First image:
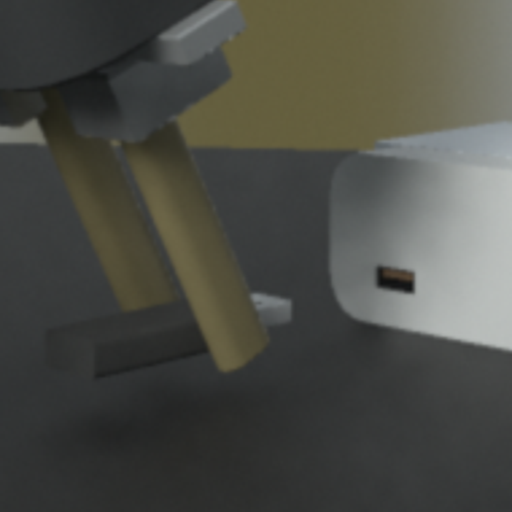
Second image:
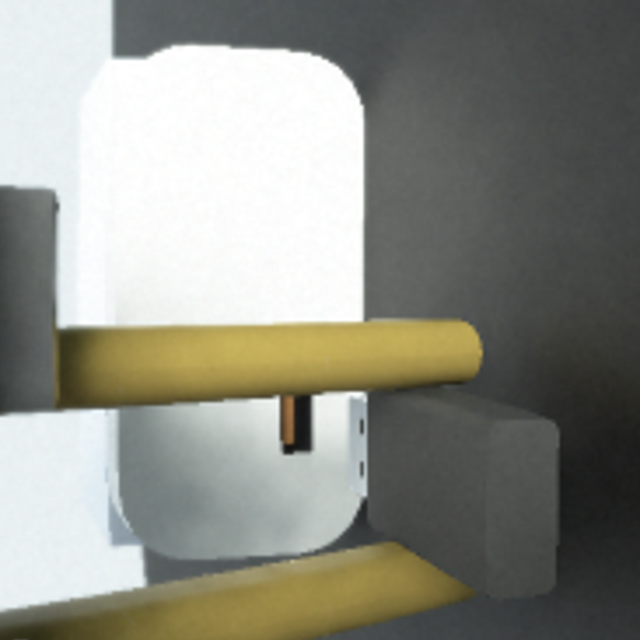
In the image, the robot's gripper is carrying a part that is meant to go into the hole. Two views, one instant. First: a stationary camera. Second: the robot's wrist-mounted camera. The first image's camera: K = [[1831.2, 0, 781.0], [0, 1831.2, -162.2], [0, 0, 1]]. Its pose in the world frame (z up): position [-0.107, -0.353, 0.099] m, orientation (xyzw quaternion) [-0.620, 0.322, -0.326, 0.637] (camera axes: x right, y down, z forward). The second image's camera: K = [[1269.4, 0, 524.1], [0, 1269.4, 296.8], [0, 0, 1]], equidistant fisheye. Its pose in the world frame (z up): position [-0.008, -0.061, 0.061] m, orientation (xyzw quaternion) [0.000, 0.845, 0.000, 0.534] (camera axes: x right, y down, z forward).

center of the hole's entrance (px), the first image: (395, 279)
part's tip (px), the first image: (273, 307)
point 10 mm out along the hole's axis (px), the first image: (361, 288)
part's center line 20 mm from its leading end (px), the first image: (191, 326)
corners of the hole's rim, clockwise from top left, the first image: (376, 265), (415, 271), (415, 294), (376, 287)
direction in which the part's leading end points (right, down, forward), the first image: [0.61, 0.02, 0.79]
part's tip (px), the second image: (364, 441)
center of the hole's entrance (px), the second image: (296, 412)
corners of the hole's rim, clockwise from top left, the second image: (279, 370), (312, 369), (313, 452), (280, 454)
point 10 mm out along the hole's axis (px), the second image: (314, 417)
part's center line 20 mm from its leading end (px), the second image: (420, 465)
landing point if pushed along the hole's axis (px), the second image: (296, 417)
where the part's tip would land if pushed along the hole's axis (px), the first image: (392, 279)
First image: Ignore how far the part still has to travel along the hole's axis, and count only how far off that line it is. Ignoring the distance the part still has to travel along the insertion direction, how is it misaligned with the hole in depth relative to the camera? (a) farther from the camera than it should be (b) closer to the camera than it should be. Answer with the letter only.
a
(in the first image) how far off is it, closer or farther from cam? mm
farther, 1 mm
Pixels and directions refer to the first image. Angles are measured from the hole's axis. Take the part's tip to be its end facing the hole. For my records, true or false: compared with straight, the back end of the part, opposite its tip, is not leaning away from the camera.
False
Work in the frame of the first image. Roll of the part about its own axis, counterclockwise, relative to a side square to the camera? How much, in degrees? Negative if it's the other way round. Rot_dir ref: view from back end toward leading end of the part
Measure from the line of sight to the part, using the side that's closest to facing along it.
-15
